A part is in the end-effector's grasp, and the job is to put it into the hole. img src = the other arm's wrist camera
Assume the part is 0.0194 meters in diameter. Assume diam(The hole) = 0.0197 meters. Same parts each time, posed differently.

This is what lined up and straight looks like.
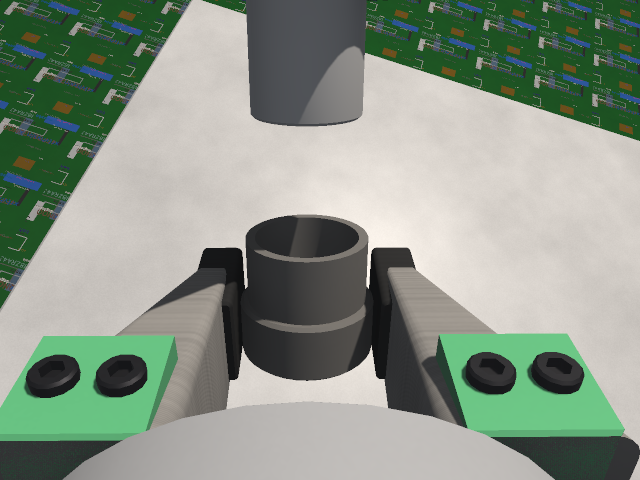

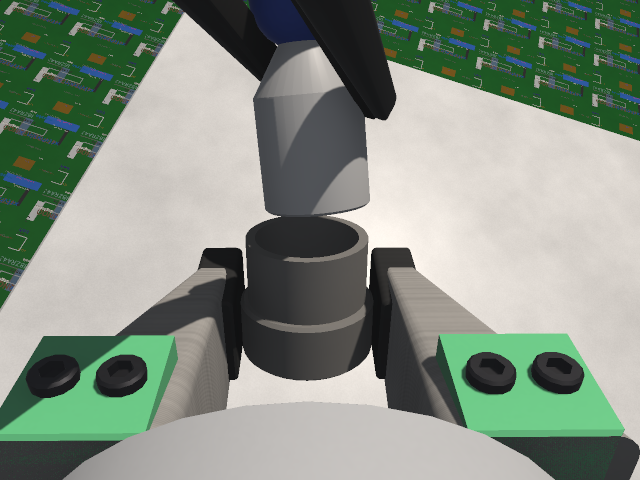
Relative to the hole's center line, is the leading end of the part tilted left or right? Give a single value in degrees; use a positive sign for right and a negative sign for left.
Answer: 5
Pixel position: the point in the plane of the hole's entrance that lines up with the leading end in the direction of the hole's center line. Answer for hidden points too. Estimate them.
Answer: (317, 236)
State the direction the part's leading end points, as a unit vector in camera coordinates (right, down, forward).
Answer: [0.09, 0.97, 0.24]

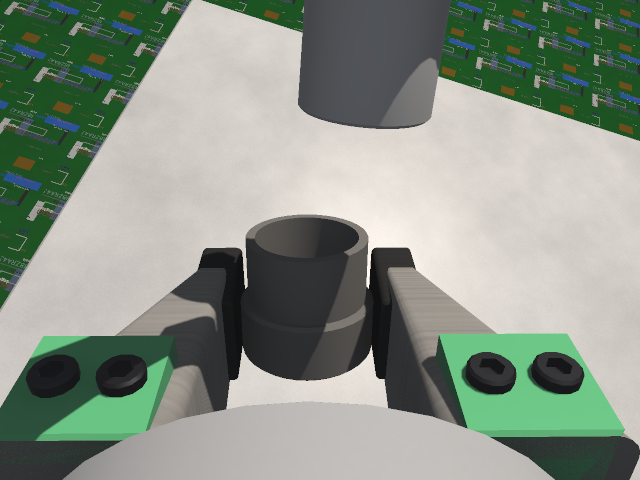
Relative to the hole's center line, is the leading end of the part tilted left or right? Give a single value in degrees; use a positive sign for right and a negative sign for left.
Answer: -4
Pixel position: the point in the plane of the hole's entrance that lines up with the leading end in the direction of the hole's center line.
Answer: (357, 273)
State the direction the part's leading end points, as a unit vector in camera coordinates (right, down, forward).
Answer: [-0.08, 0.89, 0.44]

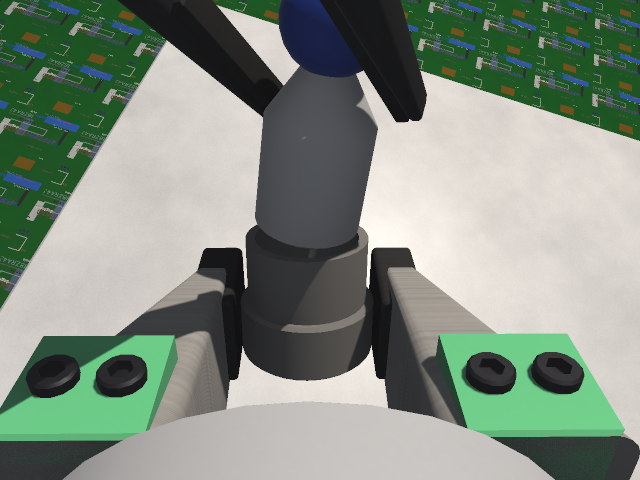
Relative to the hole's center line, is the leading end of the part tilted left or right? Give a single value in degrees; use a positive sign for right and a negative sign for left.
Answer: -7
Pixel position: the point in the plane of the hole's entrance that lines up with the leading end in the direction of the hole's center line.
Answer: (306, 236)
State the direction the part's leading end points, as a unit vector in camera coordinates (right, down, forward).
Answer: [-0.13, 0.84, 0.53]

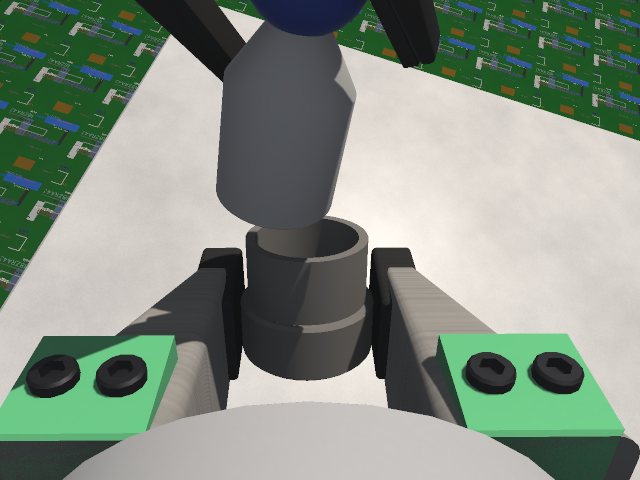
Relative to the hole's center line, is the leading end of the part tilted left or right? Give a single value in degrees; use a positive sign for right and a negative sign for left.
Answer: -9
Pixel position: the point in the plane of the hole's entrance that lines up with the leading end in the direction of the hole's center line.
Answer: (275, 255)
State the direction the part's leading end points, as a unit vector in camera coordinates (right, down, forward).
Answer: [-0.17, 0.76, 0.63]
